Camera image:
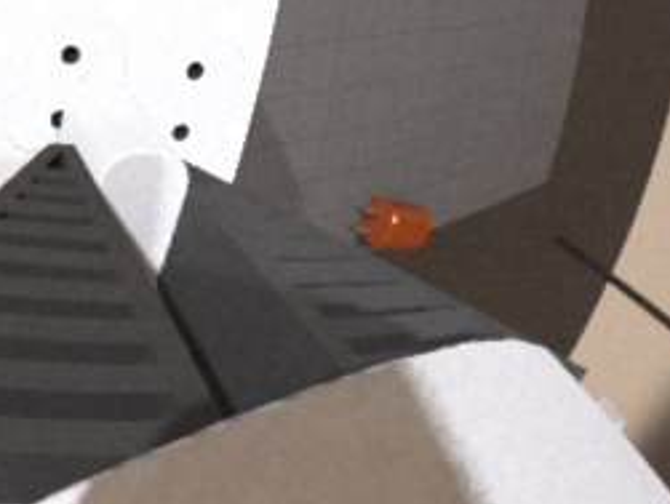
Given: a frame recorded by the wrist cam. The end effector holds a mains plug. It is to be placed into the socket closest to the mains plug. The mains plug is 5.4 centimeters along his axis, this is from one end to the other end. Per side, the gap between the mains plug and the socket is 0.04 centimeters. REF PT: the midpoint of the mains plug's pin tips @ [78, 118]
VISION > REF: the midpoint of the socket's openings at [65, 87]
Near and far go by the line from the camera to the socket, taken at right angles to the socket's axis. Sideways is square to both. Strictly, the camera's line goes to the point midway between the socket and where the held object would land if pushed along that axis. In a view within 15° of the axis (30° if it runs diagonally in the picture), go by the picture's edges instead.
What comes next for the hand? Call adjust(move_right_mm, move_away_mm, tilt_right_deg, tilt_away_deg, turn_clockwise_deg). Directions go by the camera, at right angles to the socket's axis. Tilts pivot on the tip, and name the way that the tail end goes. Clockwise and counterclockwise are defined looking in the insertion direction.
adjust(0.1, 0.2, 0, 0, 0)
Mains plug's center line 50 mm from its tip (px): [123, 227]
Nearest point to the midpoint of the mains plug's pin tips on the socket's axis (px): [78, 119]
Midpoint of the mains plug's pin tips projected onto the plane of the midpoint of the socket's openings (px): [64, 87]
